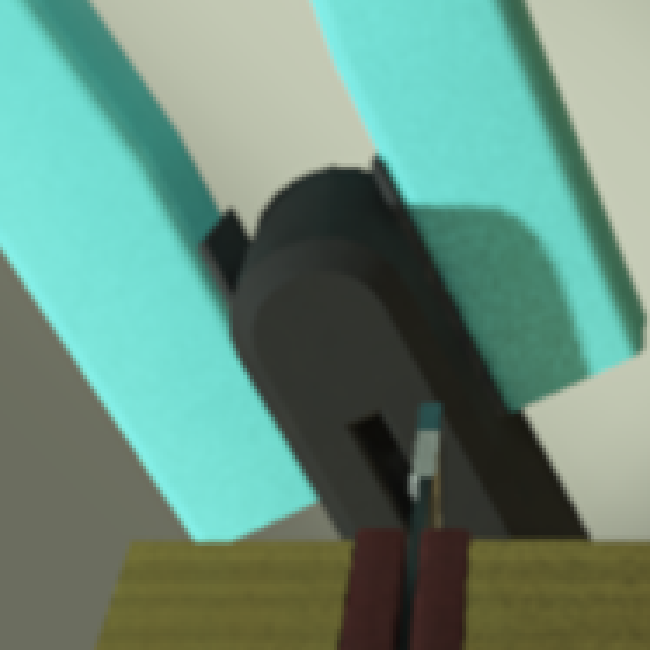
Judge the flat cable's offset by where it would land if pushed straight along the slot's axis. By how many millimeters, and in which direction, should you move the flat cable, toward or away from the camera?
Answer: 6.5 mm away from the camera
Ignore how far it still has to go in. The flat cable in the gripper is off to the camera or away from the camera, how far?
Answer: To the camera, 6.5 mm.
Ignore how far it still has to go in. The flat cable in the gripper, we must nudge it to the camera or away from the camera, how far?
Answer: Away from the camera, 6.5 mm.
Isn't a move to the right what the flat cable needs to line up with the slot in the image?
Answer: No
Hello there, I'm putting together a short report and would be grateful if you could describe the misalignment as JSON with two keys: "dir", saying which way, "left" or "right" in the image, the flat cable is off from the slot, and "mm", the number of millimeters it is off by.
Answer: {"dir": "right", "mm": 2.0}
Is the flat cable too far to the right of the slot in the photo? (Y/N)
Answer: Y
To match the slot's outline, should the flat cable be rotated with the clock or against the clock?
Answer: against
